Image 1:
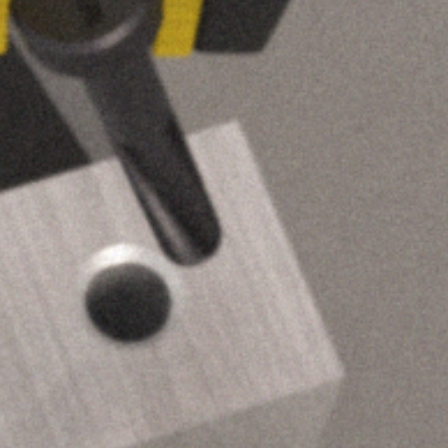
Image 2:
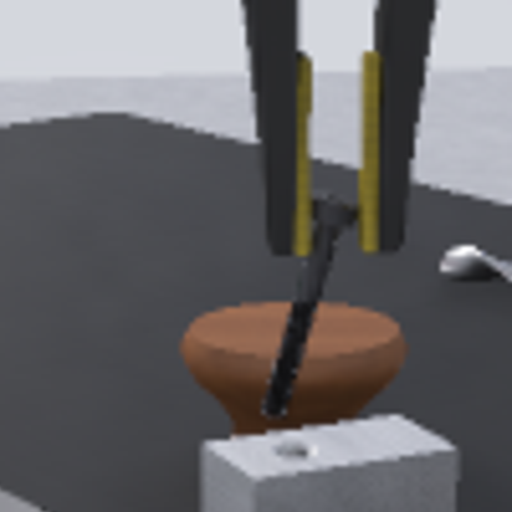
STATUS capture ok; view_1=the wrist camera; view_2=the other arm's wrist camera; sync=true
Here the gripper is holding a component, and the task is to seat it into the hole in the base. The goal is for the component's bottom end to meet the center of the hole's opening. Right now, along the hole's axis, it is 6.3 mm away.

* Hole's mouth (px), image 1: (128, 297)
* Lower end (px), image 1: (191, 238)
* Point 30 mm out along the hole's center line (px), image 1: (173, 85)
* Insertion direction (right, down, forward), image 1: [-0.01, 0.39, 0.92]
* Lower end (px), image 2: (273, 413)
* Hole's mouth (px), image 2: (293, 450)
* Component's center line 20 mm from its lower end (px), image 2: (310, 285)
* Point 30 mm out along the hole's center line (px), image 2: (295, 252)
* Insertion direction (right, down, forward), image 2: [0.02, 0.94, 0.34]
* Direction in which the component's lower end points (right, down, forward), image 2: [-0.25, 0.91, 0.32]
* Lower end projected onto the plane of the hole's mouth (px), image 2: (272, 454)
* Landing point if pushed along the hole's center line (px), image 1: (181, 277)
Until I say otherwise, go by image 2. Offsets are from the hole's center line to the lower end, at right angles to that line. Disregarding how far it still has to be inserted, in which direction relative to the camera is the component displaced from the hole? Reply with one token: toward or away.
toward
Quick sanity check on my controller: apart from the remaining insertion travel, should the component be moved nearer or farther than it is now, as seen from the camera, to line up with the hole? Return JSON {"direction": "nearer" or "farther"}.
{"direction": "farther"}
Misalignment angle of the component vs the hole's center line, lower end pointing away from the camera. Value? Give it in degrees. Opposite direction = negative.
-1
